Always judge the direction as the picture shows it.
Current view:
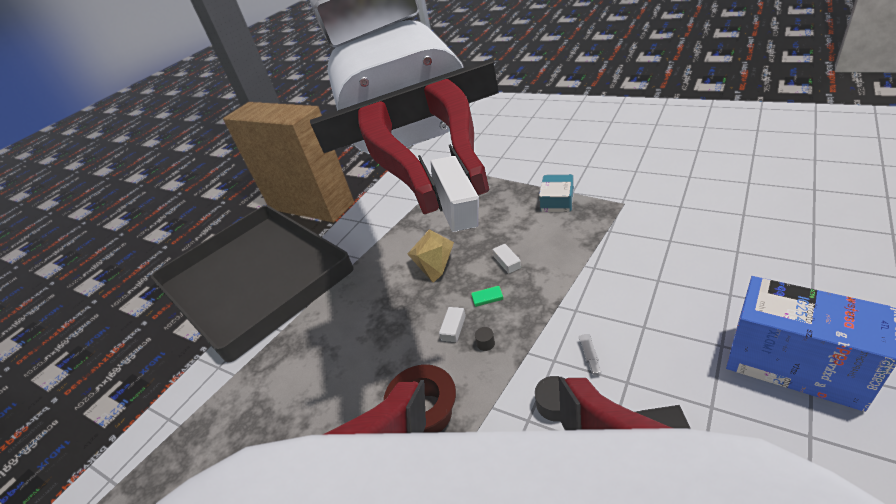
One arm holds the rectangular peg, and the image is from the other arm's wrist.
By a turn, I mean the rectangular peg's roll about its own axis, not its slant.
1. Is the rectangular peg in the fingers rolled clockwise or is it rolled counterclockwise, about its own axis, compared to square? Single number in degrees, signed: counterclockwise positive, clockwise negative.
-10

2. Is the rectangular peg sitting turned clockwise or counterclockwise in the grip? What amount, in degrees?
Clockwise, 10°

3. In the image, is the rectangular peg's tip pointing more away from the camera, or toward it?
Toward
